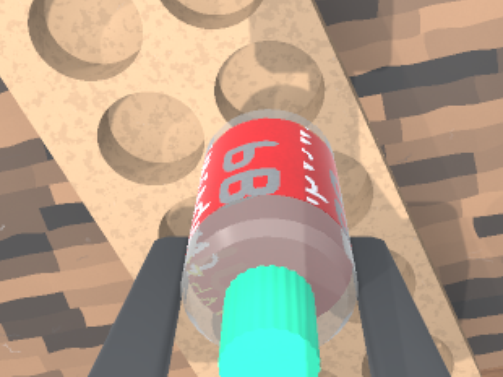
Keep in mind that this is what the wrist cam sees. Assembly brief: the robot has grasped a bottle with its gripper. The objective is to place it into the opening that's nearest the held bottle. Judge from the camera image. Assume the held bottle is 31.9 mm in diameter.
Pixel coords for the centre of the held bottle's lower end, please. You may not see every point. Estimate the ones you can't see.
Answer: (269, 162)
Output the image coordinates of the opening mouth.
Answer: (269, 91)
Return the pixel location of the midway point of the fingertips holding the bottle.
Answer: (269, 243)
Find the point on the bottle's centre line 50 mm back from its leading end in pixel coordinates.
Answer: (269, 352)
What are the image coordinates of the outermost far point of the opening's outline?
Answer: (269, 140)
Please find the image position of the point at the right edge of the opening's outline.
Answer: (324, 91)
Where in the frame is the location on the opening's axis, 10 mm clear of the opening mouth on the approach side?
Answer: (269, 107)
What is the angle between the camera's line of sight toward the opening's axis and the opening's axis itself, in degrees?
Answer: 28°
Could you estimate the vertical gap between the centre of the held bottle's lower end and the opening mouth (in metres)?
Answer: 0.0391 m
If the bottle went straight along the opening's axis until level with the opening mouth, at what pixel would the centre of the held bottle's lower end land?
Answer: (269, 87)
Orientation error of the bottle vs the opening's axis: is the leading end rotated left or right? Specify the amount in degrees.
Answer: 0°
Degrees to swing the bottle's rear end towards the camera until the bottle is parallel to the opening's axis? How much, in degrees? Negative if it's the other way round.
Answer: 0
